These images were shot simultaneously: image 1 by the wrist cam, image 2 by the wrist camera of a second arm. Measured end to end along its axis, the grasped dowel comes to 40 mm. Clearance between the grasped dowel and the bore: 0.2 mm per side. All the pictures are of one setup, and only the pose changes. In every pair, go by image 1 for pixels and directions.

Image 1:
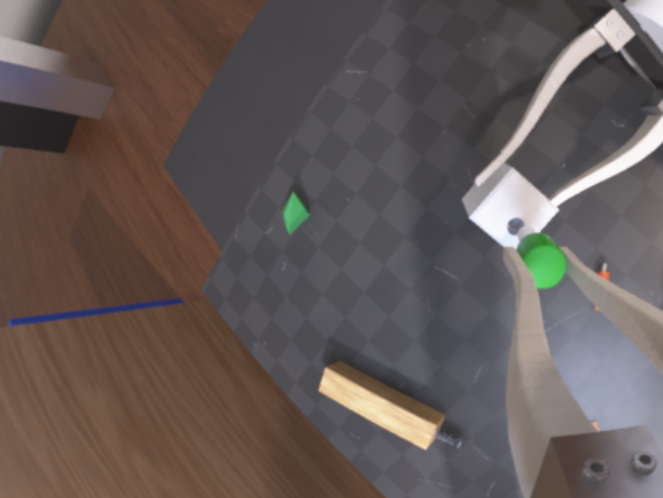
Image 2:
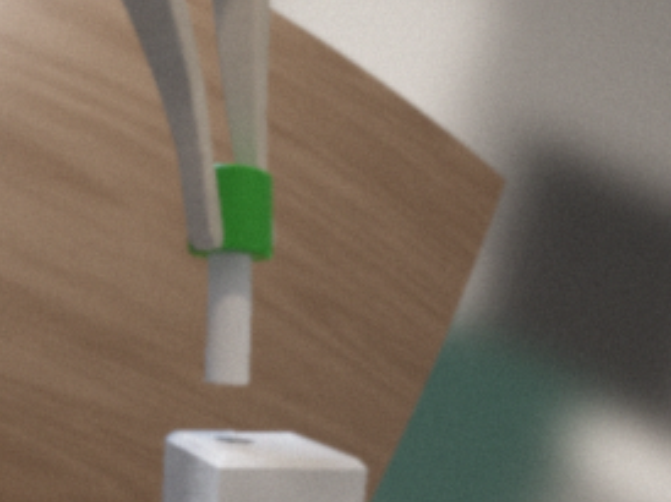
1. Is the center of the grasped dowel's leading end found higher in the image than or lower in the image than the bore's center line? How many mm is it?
lower, 0.9 mm
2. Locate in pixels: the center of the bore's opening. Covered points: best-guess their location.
(515, 226)
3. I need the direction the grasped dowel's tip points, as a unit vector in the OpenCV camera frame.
[0.11, -0.33, 0.94]

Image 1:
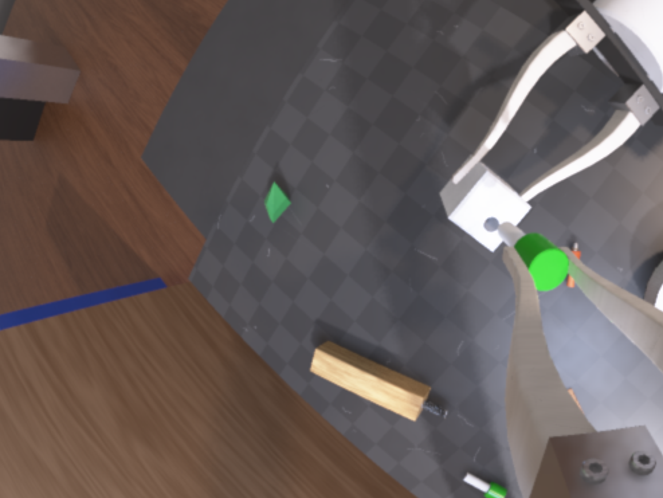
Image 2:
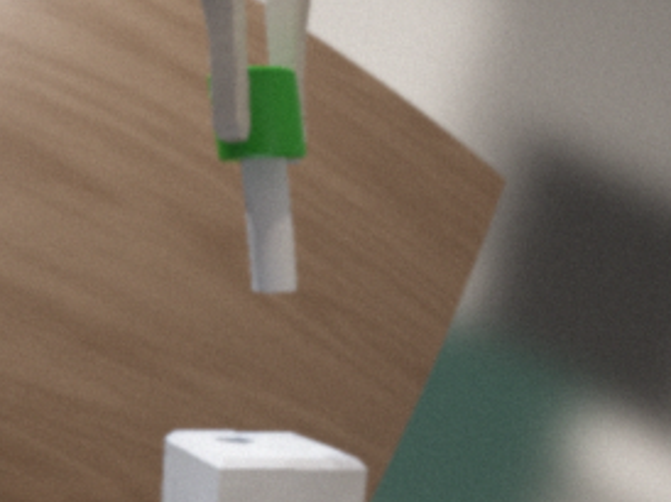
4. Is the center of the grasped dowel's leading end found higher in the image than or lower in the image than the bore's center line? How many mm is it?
higher, 7.3 mm
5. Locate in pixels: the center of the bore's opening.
(491, 224)
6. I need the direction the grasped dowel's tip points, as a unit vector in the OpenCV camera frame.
[-0.18, -0.41, 0.90]

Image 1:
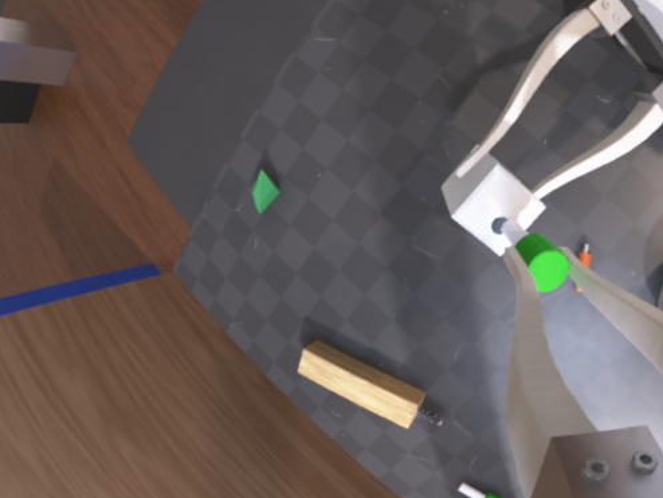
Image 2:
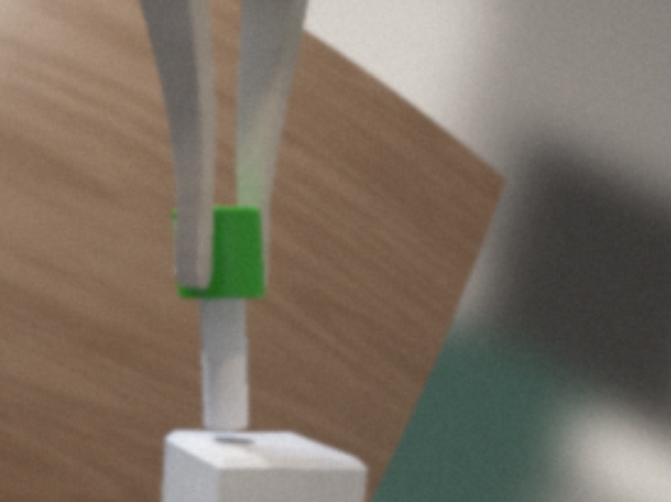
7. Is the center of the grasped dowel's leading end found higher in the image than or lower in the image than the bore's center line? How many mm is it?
0.0 mm
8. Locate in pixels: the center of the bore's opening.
(500, 225)
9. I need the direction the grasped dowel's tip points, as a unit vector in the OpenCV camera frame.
[-0.12, -0.44, 0.89]

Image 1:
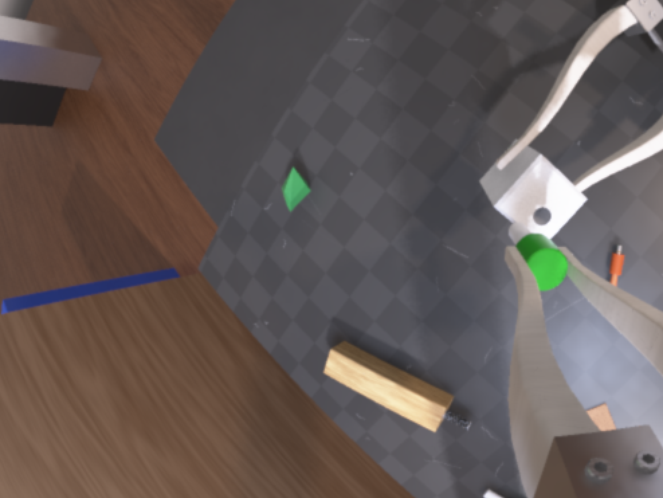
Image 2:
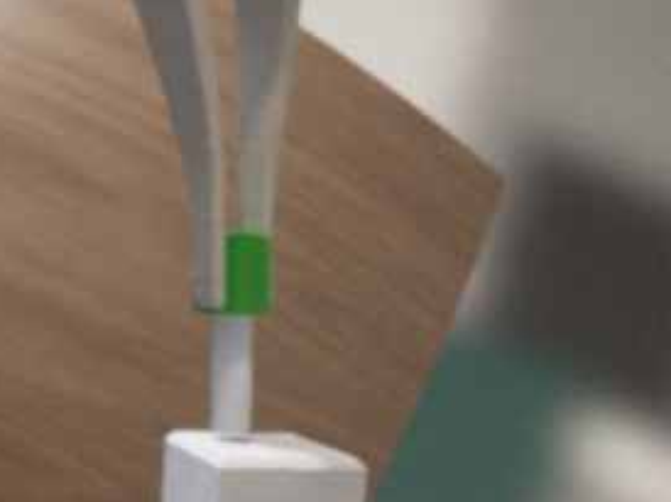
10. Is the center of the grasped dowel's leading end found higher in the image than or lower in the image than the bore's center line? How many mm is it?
lower, 6.7 mm
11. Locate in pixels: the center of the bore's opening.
(542, 216)
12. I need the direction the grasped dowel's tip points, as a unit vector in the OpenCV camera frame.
[-0.01, -0.40, 0.92]

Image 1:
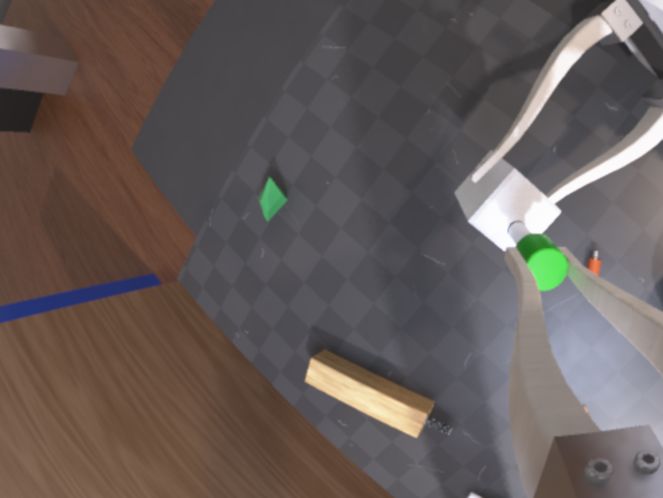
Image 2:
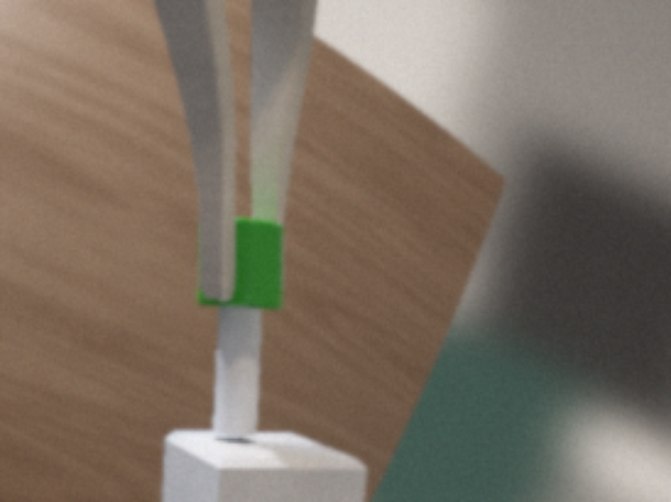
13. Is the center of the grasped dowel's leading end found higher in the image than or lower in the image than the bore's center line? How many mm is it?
0.0 mm
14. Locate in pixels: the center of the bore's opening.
(516, 230)
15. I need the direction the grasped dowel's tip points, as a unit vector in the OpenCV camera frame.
[-0.01, -0.40, 0.92]

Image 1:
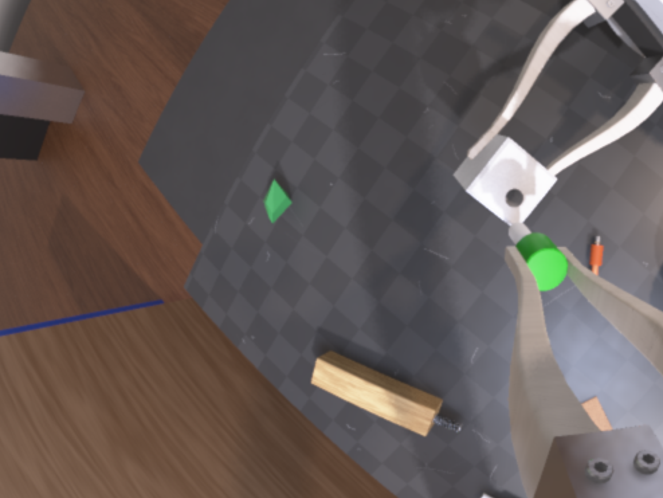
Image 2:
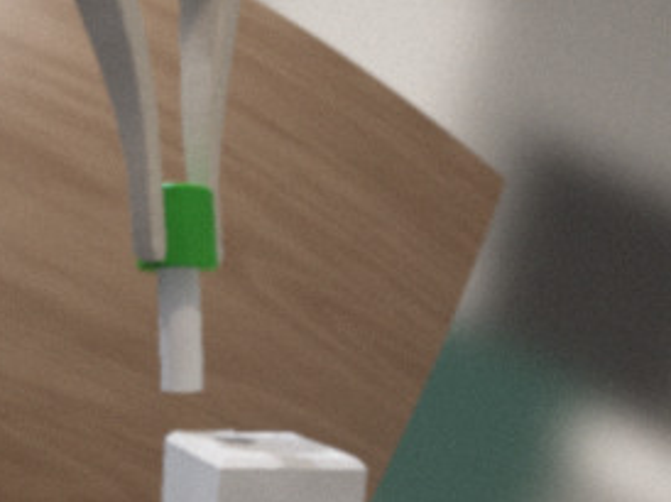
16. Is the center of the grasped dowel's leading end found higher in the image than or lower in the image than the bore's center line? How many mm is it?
lower, 12.5 mm
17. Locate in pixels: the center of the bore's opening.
(514, 198)
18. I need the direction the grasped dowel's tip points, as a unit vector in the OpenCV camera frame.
[-0.01, -0.40, 0.92]
